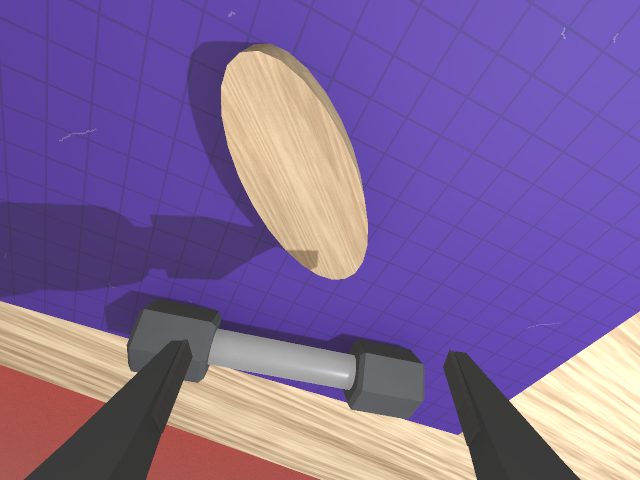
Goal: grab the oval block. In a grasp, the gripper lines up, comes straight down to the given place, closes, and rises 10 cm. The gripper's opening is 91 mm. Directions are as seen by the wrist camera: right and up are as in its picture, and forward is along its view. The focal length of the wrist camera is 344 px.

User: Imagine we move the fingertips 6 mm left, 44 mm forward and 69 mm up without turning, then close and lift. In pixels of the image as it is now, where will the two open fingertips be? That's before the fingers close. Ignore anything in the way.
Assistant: [212, 176] and [399, 183]

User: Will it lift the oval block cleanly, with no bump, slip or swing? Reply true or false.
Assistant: true
